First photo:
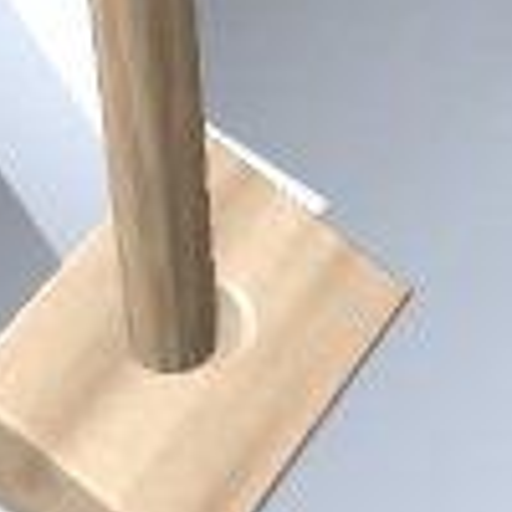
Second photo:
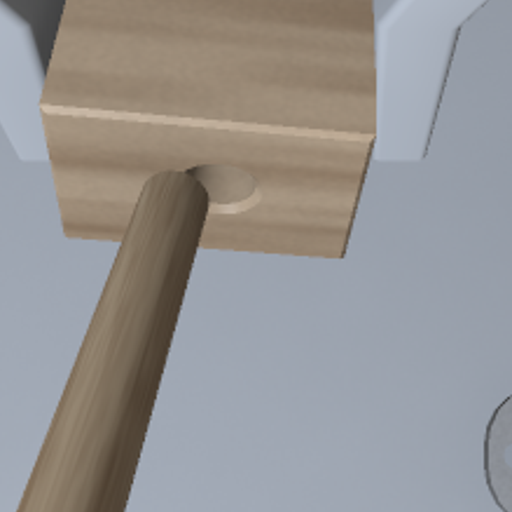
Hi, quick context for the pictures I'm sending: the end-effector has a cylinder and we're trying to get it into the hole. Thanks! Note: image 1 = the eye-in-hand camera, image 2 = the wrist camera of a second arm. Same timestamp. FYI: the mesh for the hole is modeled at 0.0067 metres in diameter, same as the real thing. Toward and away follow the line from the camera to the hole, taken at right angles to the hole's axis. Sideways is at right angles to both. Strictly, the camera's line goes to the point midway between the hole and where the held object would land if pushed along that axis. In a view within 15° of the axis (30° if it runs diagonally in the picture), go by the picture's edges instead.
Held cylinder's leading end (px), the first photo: [173, 336]
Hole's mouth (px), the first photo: [200, 314]
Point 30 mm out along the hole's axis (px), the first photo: [349, 72]
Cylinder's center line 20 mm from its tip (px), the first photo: [154, 138]
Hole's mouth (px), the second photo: [219, 190]
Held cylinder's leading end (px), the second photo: [175, 199]
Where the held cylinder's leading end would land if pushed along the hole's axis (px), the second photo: [177, 184]
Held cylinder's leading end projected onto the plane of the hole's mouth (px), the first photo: [166, 348]
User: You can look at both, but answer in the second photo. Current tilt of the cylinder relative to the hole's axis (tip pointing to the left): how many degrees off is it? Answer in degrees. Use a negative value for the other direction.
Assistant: -6
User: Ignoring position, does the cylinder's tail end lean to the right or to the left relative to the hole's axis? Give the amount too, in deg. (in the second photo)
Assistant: 6 degrees left
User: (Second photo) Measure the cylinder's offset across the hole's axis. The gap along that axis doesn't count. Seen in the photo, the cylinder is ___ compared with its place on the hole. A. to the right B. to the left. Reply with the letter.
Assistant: B
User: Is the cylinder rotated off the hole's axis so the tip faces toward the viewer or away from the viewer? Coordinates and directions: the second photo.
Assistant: Away
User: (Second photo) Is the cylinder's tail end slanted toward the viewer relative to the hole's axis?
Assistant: Yes
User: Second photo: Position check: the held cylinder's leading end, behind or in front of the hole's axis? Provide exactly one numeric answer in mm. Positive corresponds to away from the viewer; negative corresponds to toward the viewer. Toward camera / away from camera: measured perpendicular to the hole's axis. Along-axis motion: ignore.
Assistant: -0.2
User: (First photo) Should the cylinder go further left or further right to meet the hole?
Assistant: right
